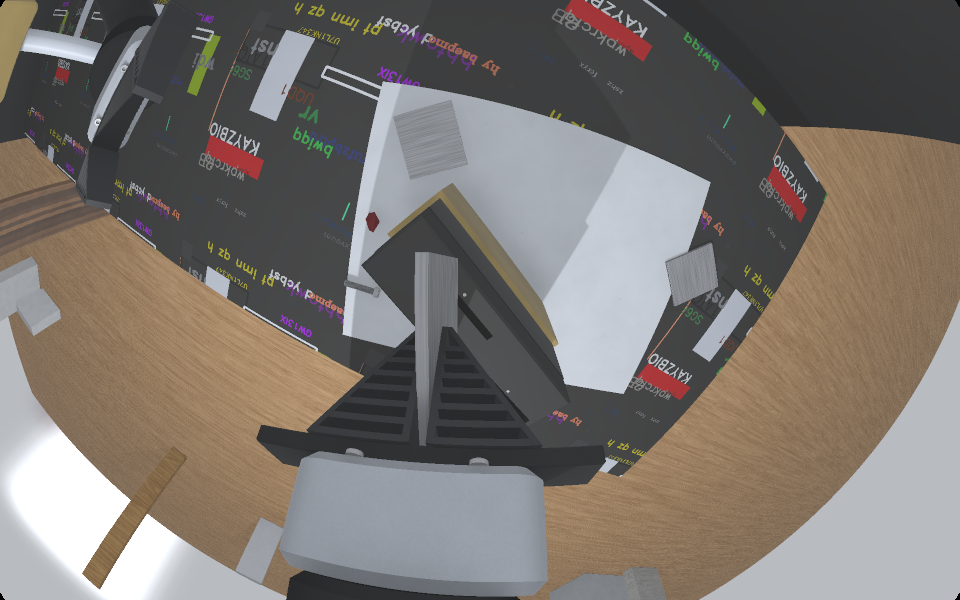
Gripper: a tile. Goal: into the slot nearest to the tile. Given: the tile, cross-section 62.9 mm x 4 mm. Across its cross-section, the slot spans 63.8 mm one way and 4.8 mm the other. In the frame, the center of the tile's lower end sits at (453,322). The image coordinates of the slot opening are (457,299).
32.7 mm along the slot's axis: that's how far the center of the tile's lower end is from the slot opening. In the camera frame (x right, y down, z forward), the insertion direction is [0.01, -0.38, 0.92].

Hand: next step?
Tilt the tile's rear end 6° right and 16° farther from the camera, pivoting on its leading end. Twist it 37° counterclockwise, as seen from its rear end. Shift the tile 1 mm farther from the camera. Then guide it straight in.
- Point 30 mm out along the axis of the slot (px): (453,322)
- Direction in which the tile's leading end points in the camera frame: [0.06, -0.09, 0.99]
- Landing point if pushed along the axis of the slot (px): (458,297)
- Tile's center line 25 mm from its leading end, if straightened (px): (449,347)
